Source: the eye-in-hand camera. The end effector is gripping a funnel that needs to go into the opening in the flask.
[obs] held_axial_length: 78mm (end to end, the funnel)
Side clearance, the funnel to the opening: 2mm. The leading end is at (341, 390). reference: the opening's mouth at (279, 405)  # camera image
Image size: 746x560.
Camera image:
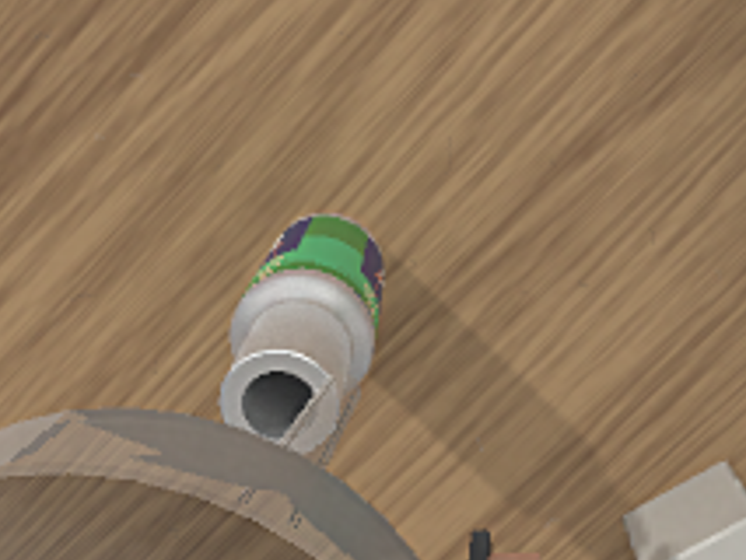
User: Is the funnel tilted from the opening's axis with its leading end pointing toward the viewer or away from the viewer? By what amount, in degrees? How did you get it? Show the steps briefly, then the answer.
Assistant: If it were straight, the funnel would be seen about 20° from end-on
It's seen about 25° from end-on
Its tail end leans 25 - 20 = 5° away from the viewer, so its leading end points toward the viewer
Final answer: Toward, 5°

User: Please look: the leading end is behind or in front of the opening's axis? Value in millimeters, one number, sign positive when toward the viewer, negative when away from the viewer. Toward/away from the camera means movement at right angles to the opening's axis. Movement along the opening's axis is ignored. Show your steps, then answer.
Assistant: Leading end at (341, 390), opening at (279, 405)
Gap along the axis ≈ 6.2 mm
Pushed straight in, it lands at (344, 376)
Its miss has a component of 45.2 px toward the viewer
Scale that way ≈ 6.08 px/mm
Offset = 45.2 / 6.08 = 7.4 mm
Final answer: 7.4
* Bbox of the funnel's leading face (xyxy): [322, 372, 360, 408]
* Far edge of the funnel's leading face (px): (336, 407)
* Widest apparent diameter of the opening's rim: 76 px
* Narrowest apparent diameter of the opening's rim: 68 px
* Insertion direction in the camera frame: [-0.15, -0.38, 0.91]
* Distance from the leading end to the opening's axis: 11.0 mm
